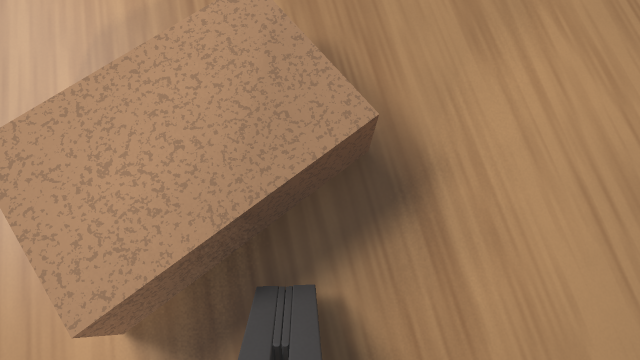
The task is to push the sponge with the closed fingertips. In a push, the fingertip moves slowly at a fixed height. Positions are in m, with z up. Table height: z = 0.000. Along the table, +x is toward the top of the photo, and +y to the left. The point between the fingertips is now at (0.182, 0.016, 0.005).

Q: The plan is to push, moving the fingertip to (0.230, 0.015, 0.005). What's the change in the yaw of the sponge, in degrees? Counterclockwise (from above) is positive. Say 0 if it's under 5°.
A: 21

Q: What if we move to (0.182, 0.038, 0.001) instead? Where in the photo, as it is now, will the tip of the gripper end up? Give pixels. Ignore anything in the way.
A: (218, 300)
